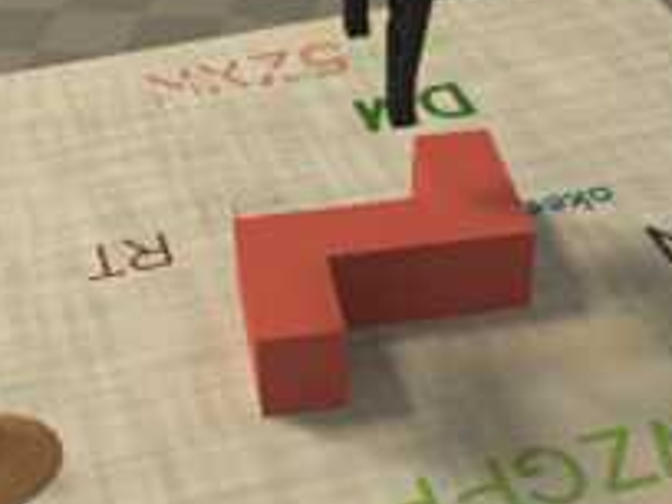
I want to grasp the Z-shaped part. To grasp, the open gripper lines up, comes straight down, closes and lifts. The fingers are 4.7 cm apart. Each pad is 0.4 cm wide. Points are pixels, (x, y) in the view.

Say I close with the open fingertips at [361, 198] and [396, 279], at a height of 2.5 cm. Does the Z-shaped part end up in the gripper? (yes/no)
yes
